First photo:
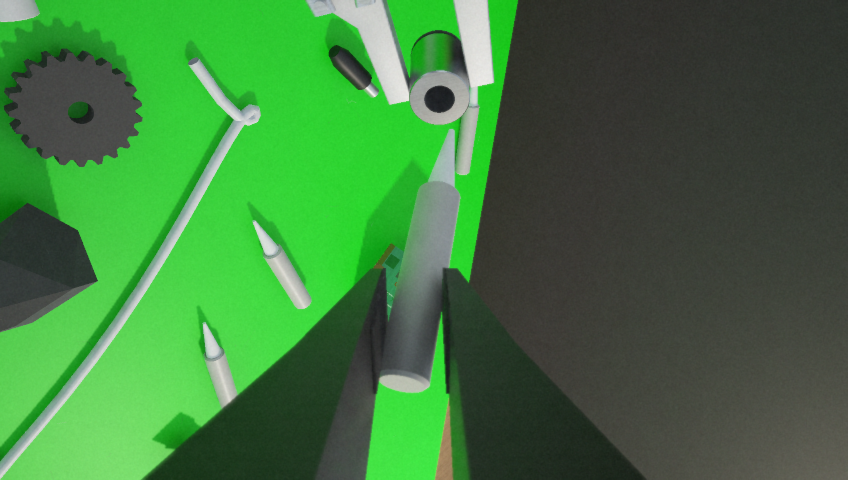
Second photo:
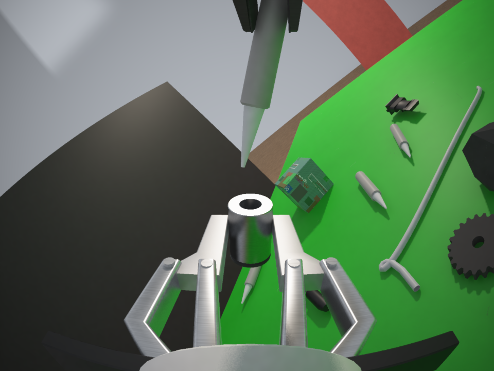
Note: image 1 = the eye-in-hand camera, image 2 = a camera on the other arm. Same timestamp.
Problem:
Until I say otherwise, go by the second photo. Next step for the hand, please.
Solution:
Swing the held dropper's rear end 11° left and 6° toward the camera, pivoting on its leading end. Shift the held dropper 3.6 mm right and 1.5 mm toward the camera. Then push it straight in.
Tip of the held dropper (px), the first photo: (451, 130)
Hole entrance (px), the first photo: (439, 99)
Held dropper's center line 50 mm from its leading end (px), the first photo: (428, 249)
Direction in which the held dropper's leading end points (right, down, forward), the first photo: [0.16, -0.81, 0.56]
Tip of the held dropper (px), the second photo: (242, 166)
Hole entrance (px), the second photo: (250, 203)
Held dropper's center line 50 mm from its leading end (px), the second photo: (263, 60)
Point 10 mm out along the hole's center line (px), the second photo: (250, 185)
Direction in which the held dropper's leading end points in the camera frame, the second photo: [-0.19, 0.93, 0.32]
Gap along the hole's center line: 19.2 mm
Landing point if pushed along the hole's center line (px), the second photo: (243, 202)
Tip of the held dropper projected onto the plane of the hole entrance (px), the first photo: (449, 100)
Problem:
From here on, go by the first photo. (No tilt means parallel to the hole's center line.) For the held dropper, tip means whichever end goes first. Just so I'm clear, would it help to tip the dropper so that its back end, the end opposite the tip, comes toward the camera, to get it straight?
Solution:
Yes
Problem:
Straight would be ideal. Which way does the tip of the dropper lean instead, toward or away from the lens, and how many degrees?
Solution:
Toward the lens, 8°
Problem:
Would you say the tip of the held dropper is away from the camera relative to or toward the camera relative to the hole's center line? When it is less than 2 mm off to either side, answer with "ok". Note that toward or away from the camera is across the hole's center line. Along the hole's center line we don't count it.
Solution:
ok
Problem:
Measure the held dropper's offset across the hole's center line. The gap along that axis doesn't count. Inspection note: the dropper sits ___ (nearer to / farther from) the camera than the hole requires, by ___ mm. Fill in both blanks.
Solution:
Farther from, 0.8 mm
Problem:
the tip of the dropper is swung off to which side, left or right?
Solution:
right
